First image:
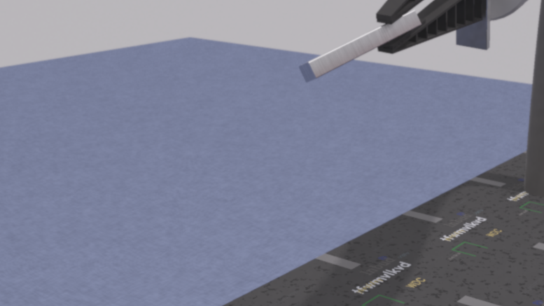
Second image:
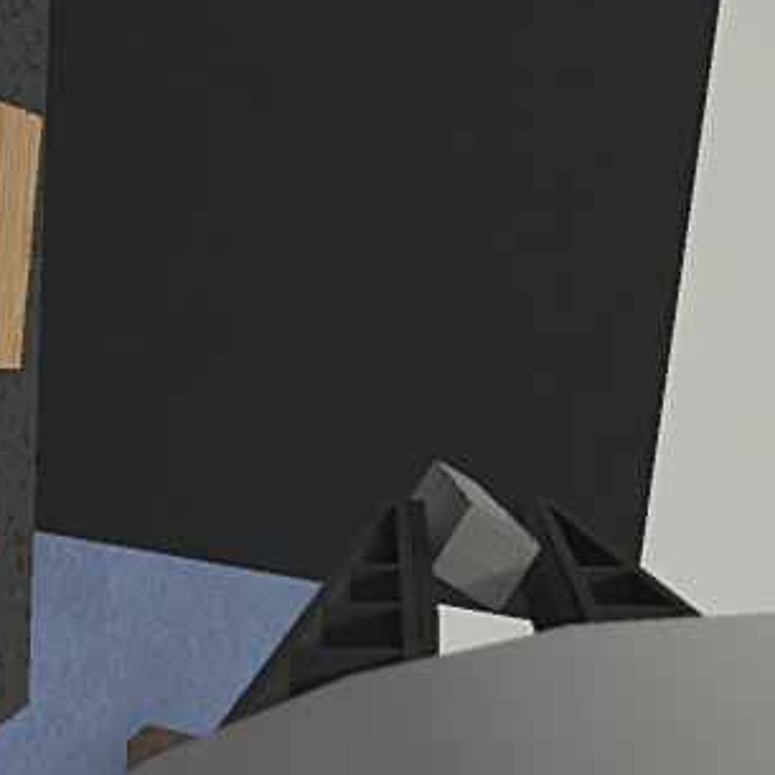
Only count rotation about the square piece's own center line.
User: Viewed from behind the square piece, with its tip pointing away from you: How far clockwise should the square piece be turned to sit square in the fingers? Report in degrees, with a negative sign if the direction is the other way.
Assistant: -31.4
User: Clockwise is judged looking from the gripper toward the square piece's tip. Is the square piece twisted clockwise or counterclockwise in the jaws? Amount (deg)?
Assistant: clockwise, 31.4°
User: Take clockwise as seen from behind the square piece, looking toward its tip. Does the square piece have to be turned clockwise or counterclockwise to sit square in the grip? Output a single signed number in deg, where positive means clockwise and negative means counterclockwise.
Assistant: -31.4
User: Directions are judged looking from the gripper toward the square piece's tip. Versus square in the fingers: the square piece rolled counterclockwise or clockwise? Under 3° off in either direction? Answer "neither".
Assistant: clockwise
